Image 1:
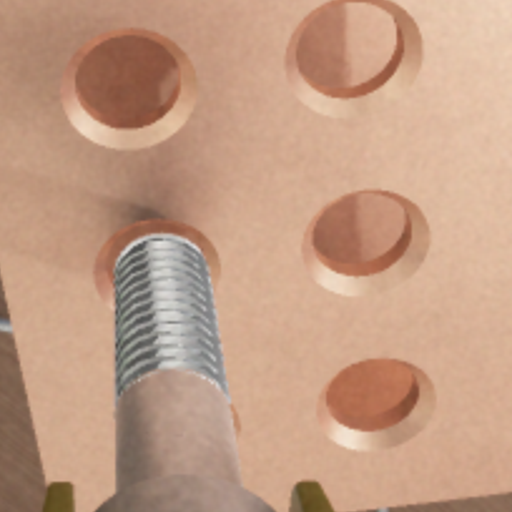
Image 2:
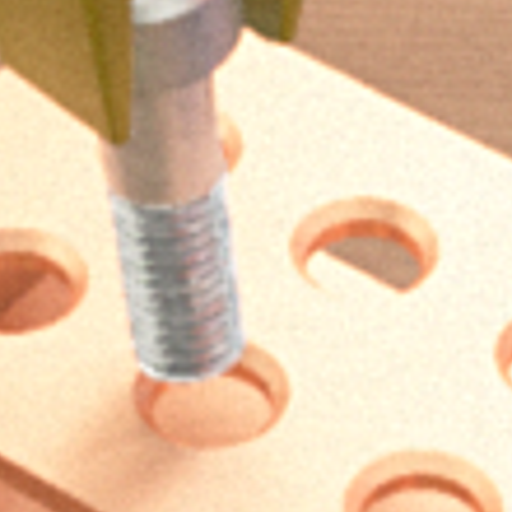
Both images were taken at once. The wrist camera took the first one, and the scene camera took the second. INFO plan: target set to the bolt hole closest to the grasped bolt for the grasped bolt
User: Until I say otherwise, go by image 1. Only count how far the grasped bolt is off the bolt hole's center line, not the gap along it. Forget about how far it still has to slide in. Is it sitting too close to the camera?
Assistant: Yes

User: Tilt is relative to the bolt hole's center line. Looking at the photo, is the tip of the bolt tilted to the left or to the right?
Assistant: To the right.

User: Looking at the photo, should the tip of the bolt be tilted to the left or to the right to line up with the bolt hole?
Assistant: To the left.

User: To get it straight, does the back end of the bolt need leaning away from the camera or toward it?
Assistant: Away from the camera

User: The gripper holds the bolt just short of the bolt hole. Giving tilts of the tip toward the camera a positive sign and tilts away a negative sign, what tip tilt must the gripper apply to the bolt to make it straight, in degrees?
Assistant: +4°

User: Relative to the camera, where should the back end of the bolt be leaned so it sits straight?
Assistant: Away from the camera
